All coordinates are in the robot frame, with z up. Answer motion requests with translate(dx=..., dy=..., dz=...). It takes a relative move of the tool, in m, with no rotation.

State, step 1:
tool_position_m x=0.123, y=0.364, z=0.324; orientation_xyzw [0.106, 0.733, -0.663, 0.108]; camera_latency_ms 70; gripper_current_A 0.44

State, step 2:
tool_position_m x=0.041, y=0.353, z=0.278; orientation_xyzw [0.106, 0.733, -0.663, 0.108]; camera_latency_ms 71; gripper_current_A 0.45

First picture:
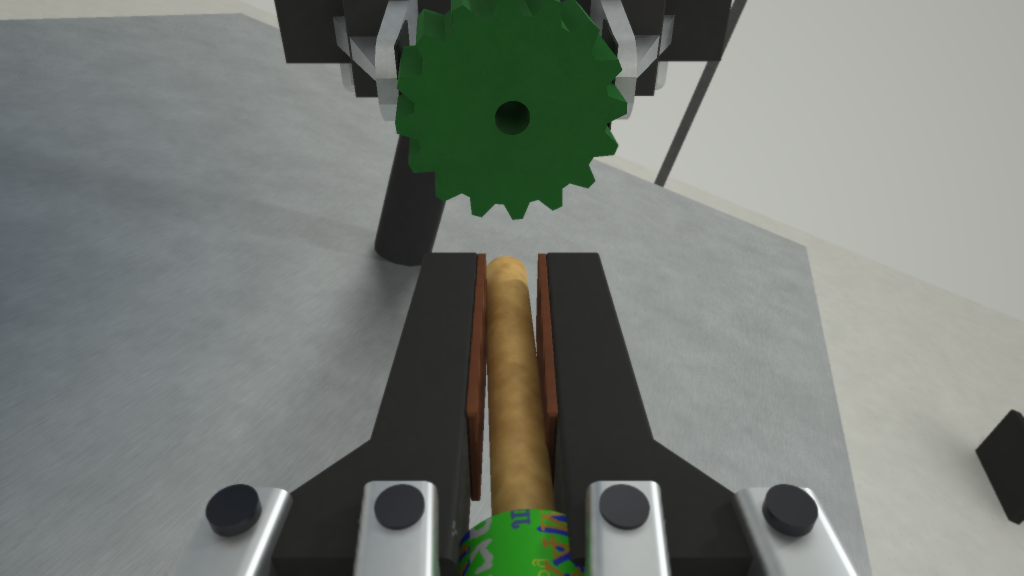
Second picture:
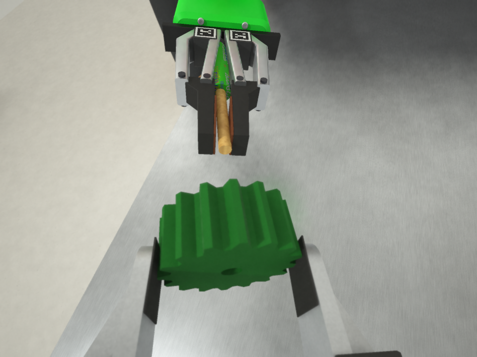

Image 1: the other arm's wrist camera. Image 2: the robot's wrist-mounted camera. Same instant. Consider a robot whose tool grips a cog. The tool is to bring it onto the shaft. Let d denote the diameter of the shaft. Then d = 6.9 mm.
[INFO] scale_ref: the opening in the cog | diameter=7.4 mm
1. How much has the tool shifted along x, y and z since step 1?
x=-0.082, y=-0.011, z=-0.046
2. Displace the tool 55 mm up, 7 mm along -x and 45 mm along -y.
translate(dx=-0.007, dy=-0.045, dz=0.055)
